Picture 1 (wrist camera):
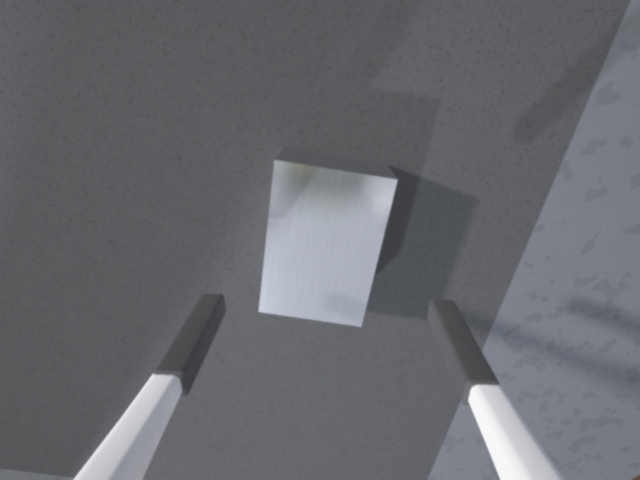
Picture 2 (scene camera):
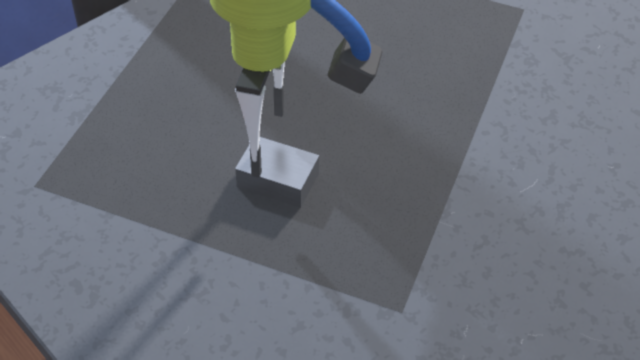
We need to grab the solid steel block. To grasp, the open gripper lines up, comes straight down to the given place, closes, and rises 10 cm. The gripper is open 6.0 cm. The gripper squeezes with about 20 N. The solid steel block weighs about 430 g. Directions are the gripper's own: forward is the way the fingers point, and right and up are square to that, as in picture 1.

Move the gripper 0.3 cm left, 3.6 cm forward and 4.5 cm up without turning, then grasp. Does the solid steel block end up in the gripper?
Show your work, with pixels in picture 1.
Open fingertips: (234, 130) and (412, 133)
Their height above the table: 1.2 cm
Way in: clear.
Between the pads: nothing. They close 0.5 cm to the side of it.
Answer: No.

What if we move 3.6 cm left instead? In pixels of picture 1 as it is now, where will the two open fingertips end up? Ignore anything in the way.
(107, 300) and (306, 305)

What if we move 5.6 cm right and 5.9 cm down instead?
(395, 447) and (563, 452)
